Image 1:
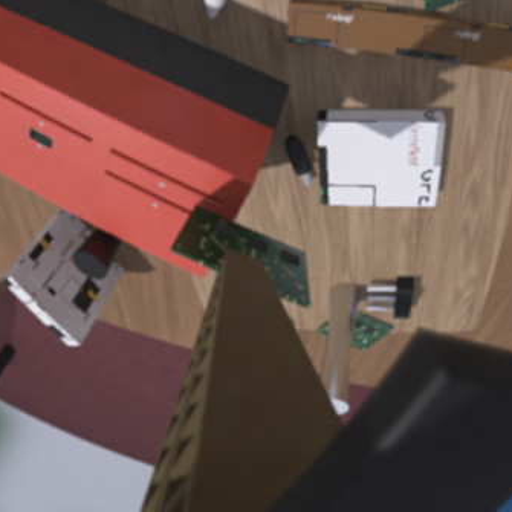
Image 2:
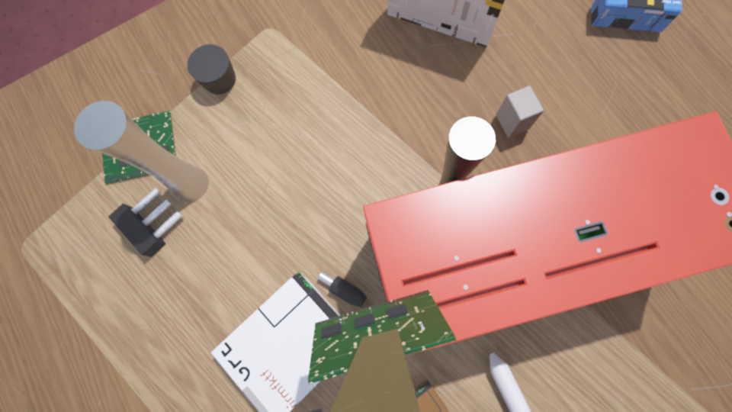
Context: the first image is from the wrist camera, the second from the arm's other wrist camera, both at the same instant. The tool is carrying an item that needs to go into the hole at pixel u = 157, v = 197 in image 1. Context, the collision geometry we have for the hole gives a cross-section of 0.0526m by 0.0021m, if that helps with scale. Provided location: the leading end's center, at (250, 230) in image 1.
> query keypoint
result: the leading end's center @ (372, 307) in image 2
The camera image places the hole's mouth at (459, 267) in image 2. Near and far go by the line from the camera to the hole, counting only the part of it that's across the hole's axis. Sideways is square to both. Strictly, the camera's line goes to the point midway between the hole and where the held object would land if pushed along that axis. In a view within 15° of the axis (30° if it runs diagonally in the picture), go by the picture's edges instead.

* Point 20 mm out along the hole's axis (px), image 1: (139, 227)
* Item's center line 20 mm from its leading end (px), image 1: (246, 249)
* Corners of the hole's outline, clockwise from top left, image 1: (106, 170), (211, 221), (210, 224), (106, 174)
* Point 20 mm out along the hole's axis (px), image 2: (467, 263)
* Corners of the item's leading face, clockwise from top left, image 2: (316, 322), (426, 289), (427, 292), (317, 325)
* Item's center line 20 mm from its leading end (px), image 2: (376, 327)
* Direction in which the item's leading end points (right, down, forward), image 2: [-0.07, -0.16, 0.98]
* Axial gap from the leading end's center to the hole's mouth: 0.6 mm
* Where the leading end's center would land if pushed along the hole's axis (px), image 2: (372, 307)
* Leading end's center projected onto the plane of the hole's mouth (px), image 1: (250, 229)

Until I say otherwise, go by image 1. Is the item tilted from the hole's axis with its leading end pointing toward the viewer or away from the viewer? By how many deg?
Away, 23°

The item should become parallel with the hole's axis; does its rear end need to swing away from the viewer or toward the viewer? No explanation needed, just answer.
Away

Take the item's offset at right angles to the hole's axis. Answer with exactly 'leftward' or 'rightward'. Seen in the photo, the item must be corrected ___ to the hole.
leftward

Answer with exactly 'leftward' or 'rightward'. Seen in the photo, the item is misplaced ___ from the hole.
rightward
